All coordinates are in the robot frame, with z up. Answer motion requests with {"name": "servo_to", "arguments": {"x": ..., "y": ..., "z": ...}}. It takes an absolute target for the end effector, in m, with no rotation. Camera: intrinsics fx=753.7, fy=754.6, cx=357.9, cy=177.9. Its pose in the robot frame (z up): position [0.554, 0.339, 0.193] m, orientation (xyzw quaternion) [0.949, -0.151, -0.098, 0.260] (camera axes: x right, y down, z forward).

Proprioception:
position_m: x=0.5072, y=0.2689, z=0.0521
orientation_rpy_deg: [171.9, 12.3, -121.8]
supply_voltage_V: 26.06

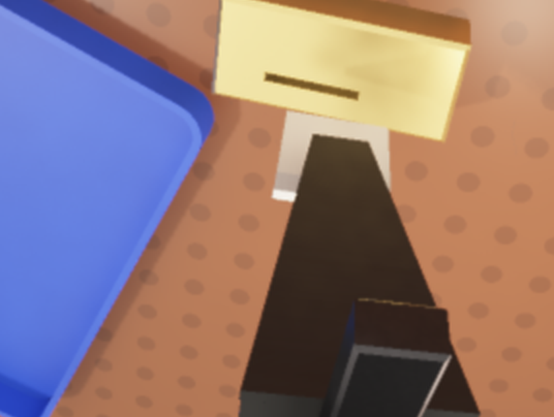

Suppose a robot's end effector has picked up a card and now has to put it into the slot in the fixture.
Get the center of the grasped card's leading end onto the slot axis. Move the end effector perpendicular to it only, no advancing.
{"name": "servo_to", "arguments": {"x": 0.4997, "y": 0.2735, "z": 0.0521}}
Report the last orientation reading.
[171.9, 12.3, -121.8]
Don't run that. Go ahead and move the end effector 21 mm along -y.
{"name": "servo_to", "arguments": {"x": 0.5072, "y": 0.2479, "z": 0.0521}}
